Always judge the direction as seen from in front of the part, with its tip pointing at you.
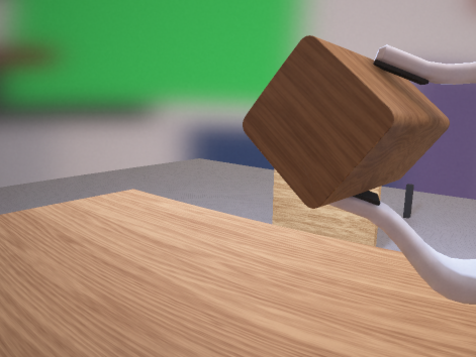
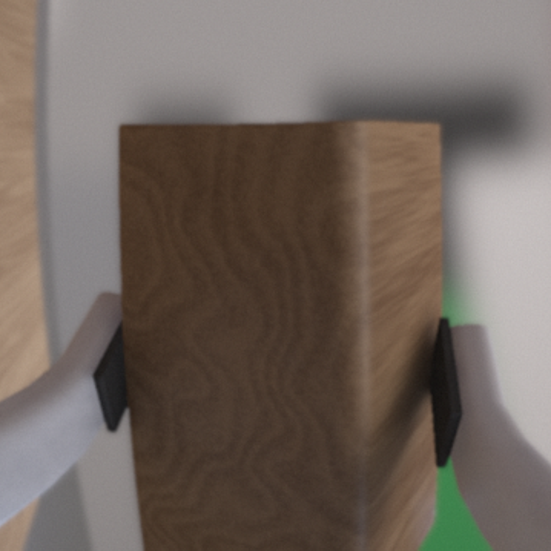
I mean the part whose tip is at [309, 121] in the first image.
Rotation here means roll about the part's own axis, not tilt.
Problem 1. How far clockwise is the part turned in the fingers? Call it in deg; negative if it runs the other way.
+22
